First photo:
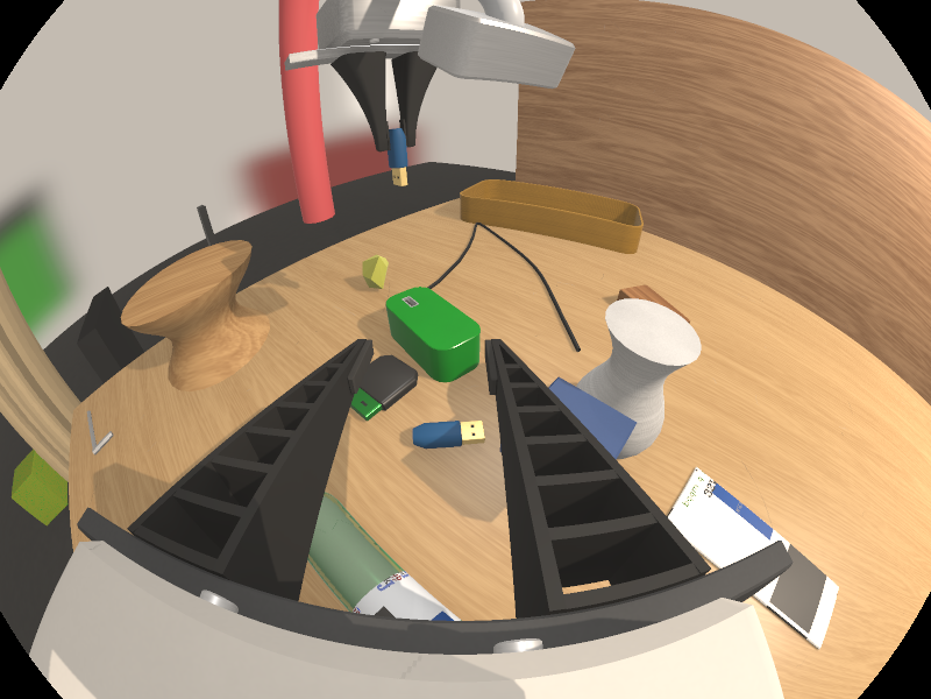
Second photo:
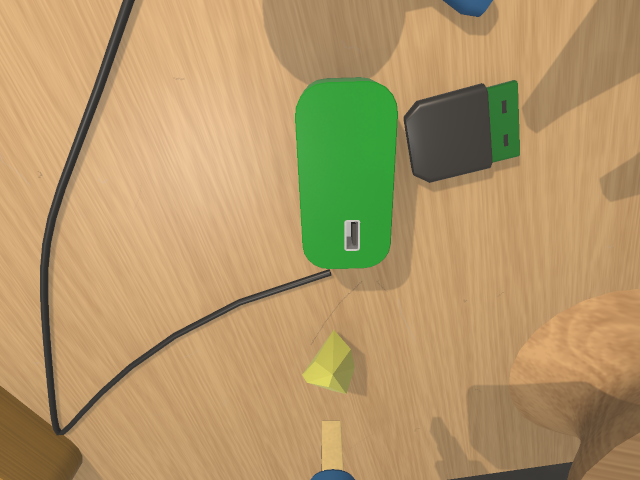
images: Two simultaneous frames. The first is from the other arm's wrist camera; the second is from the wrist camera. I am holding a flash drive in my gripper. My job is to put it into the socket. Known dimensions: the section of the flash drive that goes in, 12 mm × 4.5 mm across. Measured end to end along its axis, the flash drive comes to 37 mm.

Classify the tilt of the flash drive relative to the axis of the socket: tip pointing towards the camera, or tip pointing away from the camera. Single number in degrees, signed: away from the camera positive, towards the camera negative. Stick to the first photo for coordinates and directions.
-1
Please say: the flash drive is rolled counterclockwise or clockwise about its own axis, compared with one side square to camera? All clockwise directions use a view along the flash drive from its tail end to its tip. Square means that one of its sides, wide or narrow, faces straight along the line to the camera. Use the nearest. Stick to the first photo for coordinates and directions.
Counterclockwise
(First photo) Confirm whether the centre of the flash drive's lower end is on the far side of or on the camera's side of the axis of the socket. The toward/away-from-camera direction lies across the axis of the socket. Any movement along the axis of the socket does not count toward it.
Far side
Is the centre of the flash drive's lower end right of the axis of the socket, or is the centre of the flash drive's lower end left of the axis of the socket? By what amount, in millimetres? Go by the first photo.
Right, 2 mm
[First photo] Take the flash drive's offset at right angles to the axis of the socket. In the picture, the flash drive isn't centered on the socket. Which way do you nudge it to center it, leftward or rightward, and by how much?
Leftward, 2 mm
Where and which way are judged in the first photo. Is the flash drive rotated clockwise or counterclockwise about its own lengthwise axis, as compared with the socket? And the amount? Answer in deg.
Clockwise, 2°
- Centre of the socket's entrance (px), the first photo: (410,301)
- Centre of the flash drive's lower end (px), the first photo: (400,184)
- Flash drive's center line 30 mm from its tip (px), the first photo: (396,139)
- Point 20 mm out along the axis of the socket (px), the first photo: (407,276)
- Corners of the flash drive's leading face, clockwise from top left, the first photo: (393,184), (399,183), (407,185), (401,186)
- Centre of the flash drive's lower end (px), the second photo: (330,436)
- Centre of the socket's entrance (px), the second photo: (352,235)
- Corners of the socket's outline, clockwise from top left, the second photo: (346,221), (358,221), (357,248), (346,249)
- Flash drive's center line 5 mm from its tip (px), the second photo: (331,456)
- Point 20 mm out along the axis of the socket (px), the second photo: (356,259)
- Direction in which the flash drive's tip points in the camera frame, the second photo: [0.00, -0.46, 0.89]
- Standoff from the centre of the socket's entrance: 77 mm
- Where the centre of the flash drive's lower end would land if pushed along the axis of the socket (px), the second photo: (327,271)
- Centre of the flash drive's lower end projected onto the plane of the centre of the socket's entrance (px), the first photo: (410,287)
